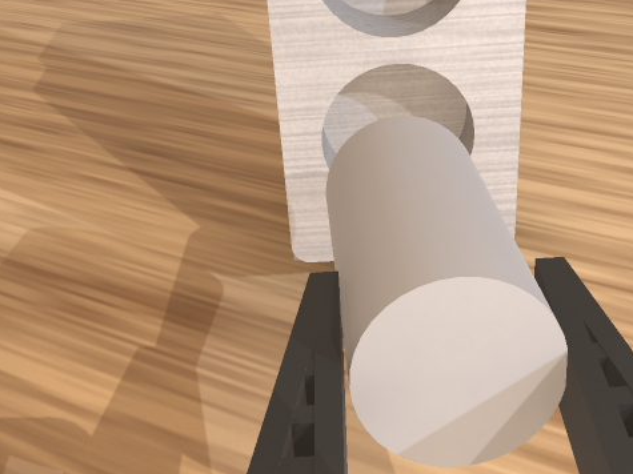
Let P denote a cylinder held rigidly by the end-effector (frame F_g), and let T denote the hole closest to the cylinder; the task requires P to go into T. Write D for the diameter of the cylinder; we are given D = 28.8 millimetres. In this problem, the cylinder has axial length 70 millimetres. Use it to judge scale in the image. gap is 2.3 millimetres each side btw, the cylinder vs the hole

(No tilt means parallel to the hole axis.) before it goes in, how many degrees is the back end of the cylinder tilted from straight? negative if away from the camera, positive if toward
+5.2°

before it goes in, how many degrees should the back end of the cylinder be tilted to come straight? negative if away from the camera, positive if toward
-5.2°

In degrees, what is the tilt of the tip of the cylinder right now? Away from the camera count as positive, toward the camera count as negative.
+5.2°

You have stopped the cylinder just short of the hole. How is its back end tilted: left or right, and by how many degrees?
Right, 3.4°

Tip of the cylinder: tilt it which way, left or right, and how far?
3.4° to the right

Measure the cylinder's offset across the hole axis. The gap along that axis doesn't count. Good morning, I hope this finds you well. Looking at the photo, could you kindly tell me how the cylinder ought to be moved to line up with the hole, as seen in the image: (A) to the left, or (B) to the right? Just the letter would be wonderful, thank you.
B

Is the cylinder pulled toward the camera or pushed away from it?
pulled

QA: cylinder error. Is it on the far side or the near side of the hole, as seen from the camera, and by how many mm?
Near side, 3.3 mm
